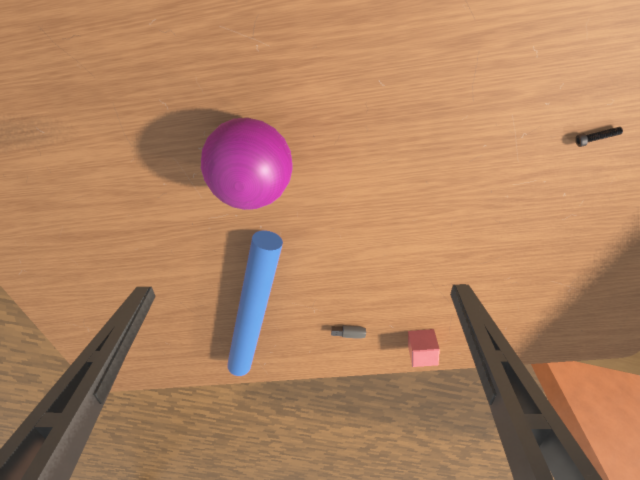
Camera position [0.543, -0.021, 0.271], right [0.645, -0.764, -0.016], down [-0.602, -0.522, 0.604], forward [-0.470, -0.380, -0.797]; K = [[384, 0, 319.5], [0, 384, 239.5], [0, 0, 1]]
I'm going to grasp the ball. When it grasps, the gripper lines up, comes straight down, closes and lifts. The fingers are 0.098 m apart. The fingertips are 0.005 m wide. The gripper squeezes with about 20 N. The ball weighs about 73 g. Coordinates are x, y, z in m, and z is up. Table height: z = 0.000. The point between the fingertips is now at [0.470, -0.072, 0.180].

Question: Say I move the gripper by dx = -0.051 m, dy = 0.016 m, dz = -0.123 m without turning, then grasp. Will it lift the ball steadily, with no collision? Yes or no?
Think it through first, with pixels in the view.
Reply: Open fingertips: [165, 185] and [319, 183]
Their height above the table: 0.057 m
Way in: clear.
The fingers overlap it by 0.004 m from their tips.
They meet a corner or a slope.
That's too steep for friction to hold.
Answer: No
